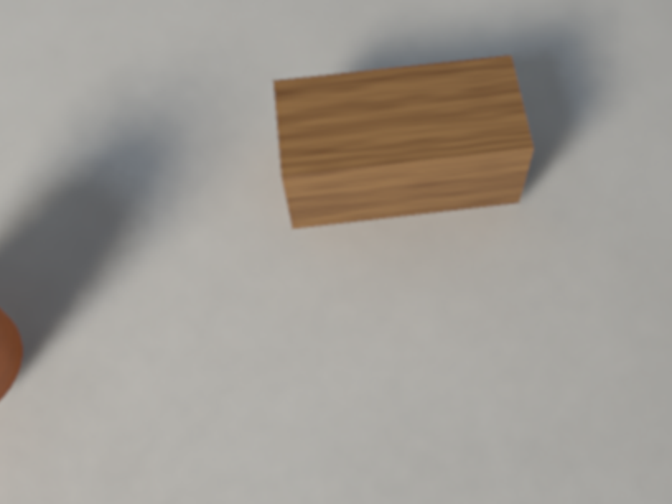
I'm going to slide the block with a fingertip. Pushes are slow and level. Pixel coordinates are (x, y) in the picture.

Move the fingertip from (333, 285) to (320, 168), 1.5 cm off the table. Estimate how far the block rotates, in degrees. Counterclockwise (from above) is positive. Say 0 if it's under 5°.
-25
